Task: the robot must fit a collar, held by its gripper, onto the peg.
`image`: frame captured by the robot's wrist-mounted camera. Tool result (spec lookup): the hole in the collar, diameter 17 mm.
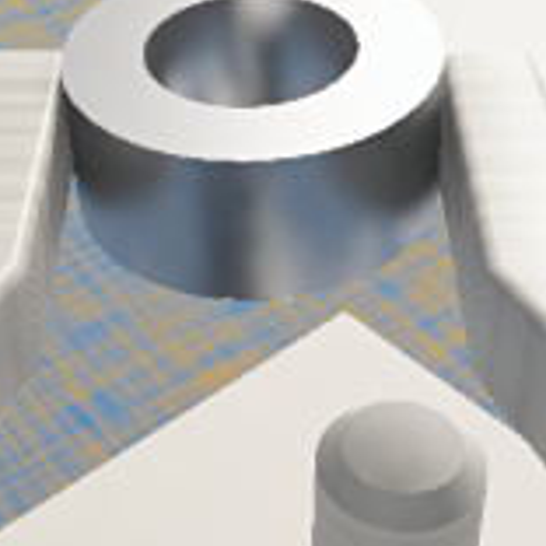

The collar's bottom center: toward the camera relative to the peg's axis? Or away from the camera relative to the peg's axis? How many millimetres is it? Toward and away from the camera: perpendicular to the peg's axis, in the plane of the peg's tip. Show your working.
Bottom at x=258, y=183, peg at x=402, y=445
Gap along the axis ≈ 13.5 mm
Pushed straight on, it lands at x=257, y=306
Its miss has a component of 131.2 px away from the camera
Scale that way ≈ 8.5 px/mm
Offset = 131.2 / 8.5 = 15.4 mm
=> away, 15.4 mm
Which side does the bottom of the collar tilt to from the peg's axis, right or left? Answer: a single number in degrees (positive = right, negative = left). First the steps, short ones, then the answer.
Bottom at x=258, y=183
10 mm back along its center line: x=253, y=82
If it were straight, that would be at x=258, y=81
The difference has a component of 5.6 px left
At about 12.63 px/mm, that's 5.6 / 12.63 = 0.4 mm
Its upper end leans asin(0.4 / 10) = 2° that way, so its bottom points right
=> 2
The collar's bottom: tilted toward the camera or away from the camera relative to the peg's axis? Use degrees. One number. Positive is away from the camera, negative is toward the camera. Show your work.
If it were straight, the collar would be seen about 53° from end-on
It's seen about 53° from end-on
Its upper end leans 53 - 53 = 0°
=> 0
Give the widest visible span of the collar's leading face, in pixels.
358 px
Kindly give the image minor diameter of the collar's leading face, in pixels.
218 px
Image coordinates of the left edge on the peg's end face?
x=340, y=441
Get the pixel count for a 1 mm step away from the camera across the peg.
9.5
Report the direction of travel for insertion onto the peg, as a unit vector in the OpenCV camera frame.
[0.00, 0.83, 0.56]
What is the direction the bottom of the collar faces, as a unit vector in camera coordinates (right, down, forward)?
[0.04, 0.83, 0.56]
